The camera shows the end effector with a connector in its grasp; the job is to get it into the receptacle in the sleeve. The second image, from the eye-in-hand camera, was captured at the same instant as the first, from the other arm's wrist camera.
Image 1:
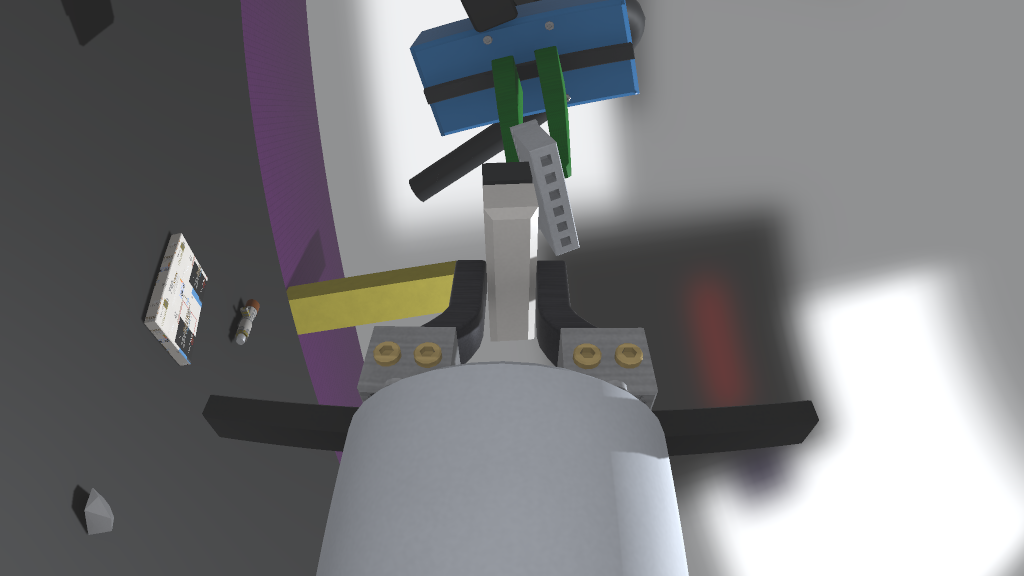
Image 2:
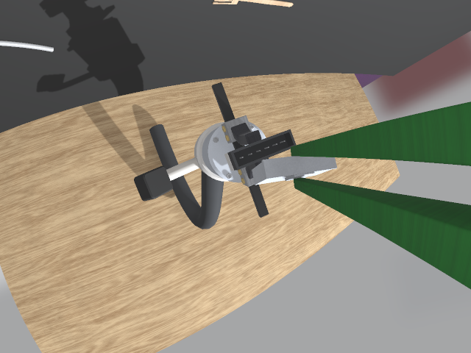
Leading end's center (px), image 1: (556, 203)
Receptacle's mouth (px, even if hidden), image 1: (506, 230)
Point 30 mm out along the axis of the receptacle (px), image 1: (501, 179)
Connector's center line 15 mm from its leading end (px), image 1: (542, 183)
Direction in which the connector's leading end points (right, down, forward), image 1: [0.25, 0.58, -0.77]
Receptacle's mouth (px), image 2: (265, 148)
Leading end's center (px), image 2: (285, 172)
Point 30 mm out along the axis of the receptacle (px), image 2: (284, 143)
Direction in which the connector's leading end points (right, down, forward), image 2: [-0.21, 0.18, 0.96]
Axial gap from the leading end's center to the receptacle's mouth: 15.2 mm
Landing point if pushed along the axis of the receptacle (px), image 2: (275, 172)
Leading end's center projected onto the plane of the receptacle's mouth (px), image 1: (564, 230)
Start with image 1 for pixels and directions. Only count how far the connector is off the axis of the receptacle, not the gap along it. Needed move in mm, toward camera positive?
3.8 mm
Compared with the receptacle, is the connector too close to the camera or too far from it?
Too far
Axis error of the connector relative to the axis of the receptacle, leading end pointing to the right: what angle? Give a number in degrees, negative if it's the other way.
+11
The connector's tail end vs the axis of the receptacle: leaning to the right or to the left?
Left
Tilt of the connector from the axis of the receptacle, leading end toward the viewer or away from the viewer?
Toward
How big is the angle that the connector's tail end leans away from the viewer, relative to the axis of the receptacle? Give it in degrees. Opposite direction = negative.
+3
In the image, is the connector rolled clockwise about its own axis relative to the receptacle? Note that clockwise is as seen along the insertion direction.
Yes
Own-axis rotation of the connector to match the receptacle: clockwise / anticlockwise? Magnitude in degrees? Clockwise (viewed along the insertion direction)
14° anticlockwise
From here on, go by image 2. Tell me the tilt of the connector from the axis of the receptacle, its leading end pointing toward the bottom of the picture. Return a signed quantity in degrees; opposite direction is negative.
+11
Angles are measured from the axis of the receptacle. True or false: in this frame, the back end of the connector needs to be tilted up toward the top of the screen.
False
